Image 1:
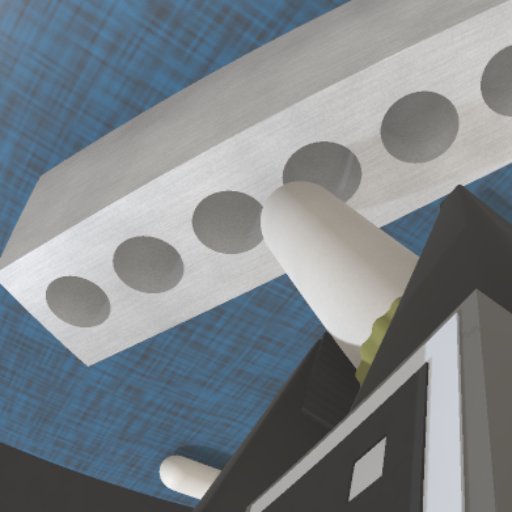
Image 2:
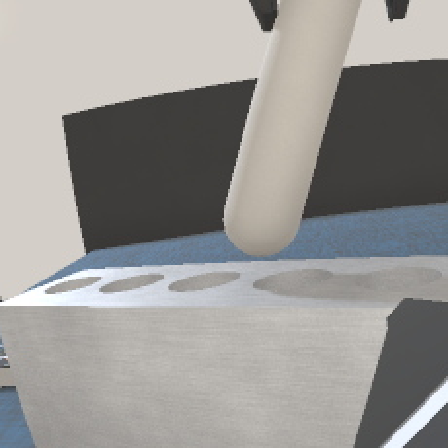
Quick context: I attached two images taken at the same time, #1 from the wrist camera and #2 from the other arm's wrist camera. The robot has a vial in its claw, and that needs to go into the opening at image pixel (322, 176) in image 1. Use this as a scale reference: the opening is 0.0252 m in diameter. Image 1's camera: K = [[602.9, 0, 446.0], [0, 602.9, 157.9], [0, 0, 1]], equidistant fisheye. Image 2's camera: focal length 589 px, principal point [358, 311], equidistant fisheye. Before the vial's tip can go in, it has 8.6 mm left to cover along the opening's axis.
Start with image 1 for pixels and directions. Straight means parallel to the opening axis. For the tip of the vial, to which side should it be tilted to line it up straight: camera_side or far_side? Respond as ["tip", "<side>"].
["tip", "camera_side"]
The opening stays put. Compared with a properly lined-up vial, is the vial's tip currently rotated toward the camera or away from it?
The tip is rotated 17° away from the camera.
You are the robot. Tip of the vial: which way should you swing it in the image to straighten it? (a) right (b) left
a
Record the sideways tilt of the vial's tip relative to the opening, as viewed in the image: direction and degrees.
Left, 14°
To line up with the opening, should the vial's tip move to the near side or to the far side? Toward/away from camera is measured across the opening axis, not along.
near side
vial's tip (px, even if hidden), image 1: [291, 212]
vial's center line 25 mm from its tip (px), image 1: [314, 236]
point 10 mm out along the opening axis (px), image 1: [325, 194]
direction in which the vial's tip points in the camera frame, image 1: [-0.48, -0.18, 0.86]
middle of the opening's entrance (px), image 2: [292, 279]
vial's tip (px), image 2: [252, 254]
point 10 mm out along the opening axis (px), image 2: [288, 247]
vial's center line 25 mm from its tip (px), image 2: [272, 177]
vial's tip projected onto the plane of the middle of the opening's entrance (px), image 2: [257, 280]
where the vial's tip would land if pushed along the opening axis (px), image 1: [289, 196]
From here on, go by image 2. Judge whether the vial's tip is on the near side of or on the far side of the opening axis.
far side
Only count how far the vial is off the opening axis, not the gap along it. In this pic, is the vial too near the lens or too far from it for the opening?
Too far
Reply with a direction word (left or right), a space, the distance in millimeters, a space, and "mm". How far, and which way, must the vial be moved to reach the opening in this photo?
right 11.2 mm
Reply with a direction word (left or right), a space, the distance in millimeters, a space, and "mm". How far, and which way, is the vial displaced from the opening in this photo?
left 11.2 mm
